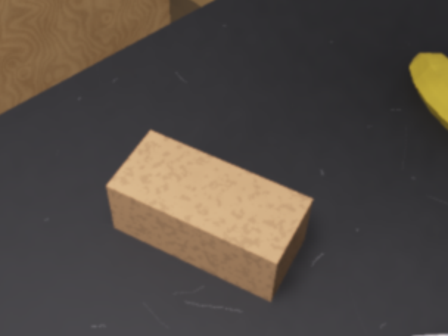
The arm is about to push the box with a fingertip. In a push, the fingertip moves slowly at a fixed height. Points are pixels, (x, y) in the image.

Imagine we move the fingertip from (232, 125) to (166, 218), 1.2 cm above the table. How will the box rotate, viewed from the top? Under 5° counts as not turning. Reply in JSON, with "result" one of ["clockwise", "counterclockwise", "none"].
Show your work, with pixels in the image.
In the image, it goes mostly down.
The center of mass is at (209, 214). Projected to the push's height, it's at (209, 221).
The push's line passes left of the center of mass.
Pushing down, left of the center of mass, turns it counterclockwise.
Answer: {"result": "counterclockwise"}
